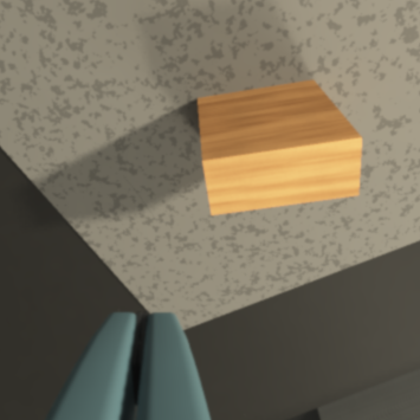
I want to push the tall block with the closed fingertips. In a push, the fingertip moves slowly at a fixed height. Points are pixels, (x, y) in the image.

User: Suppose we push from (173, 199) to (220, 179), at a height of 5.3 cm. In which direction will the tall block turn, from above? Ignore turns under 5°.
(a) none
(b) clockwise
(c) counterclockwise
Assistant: a

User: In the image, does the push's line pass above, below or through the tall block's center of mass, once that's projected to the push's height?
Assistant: Through it

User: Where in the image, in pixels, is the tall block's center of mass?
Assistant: (267, 140)
